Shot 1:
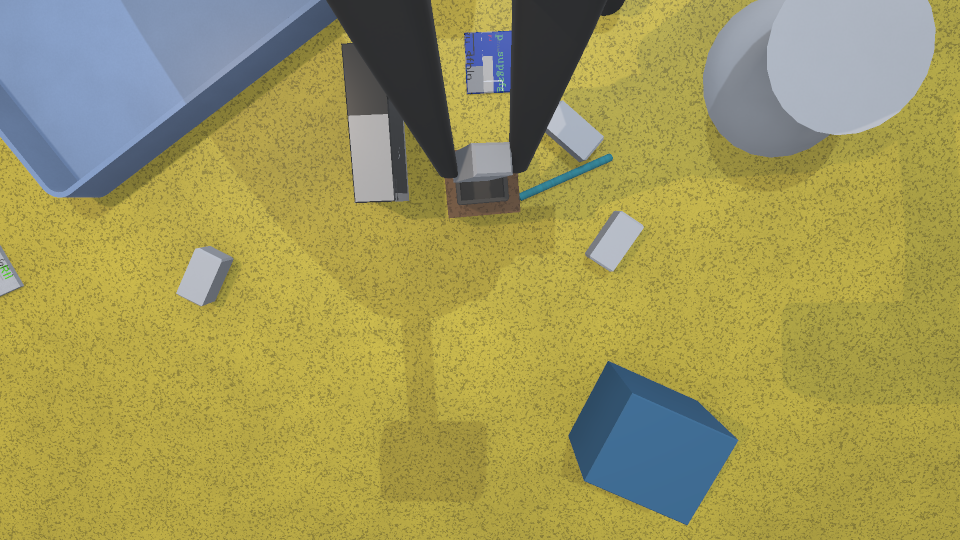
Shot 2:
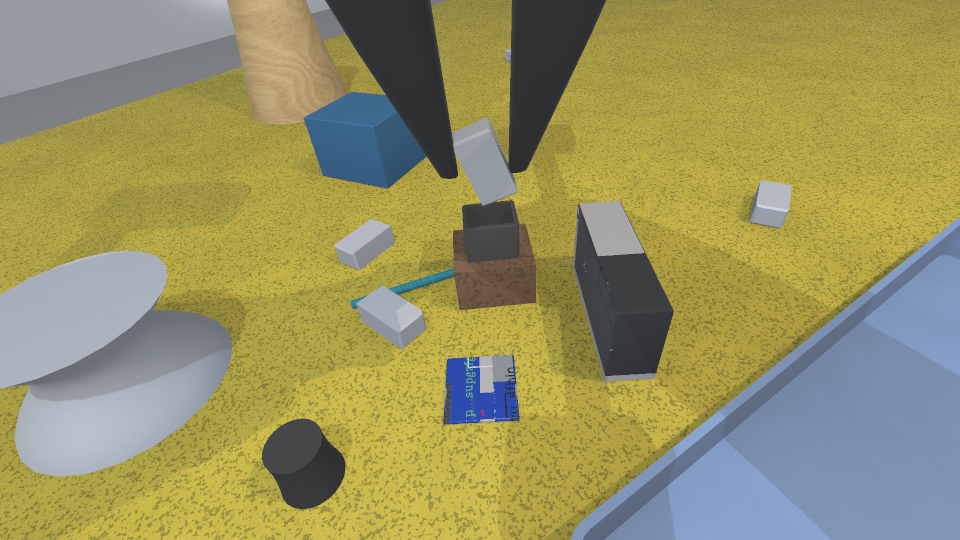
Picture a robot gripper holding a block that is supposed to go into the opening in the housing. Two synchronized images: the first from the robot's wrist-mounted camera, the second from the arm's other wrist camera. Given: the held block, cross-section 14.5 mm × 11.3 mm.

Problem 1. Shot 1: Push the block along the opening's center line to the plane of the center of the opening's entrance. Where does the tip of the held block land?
(470, 169)
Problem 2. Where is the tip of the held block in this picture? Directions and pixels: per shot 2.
(499, 193)
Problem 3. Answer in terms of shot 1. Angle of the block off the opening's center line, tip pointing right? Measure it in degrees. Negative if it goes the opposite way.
-19
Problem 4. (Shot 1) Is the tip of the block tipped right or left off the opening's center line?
Left
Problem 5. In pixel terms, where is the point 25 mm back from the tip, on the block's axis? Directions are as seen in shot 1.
(490, 160)
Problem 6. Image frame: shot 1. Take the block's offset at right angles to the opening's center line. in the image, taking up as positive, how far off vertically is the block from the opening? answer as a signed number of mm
+4.6 mm
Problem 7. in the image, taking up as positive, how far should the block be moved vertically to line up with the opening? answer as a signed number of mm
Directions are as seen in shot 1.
-4.6 mm
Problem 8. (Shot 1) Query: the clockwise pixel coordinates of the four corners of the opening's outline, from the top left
(457, 163), (501, 159), (504, 196), (461, 200)
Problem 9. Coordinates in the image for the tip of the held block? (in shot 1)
(469, 167)
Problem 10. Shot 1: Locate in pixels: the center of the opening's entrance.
(481, 180)
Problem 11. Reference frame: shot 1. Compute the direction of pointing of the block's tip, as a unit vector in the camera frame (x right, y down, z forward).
[-0.32, -0.11, 0.94]
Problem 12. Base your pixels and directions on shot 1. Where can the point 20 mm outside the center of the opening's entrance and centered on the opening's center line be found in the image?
(480, 178)
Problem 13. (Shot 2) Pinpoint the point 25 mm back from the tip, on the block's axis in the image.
(473, 138)
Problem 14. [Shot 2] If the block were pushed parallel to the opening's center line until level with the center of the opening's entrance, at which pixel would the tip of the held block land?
(501, 219)
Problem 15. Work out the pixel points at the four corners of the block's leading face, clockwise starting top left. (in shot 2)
(484, 192), (513, 181), (515, 193), (485, 205)
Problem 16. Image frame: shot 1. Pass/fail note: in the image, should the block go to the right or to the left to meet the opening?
To the right
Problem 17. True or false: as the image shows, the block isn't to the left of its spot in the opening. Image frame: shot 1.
False
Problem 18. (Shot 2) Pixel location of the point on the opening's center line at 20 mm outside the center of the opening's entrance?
(486, 170)
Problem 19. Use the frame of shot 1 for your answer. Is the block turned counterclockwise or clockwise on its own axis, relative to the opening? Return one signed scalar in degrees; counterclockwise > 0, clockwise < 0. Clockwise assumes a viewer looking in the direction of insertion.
-1
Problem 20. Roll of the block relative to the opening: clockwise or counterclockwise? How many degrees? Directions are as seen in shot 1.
Clockwise, 1°
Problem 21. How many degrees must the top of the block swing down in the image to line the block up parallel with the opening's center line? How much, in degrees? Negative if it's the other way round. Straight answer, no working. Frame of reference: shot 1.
2
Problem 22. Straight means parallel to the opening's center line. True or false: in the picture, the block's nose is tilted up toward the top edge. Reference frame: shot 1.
False
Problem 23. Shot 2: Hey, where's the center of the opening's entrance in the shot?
(489, 214)
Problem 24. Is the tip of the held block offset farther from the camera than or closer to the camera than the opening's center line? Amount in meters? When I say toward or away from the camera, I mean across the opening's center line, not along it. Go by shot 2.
Closer, 0.0048 m
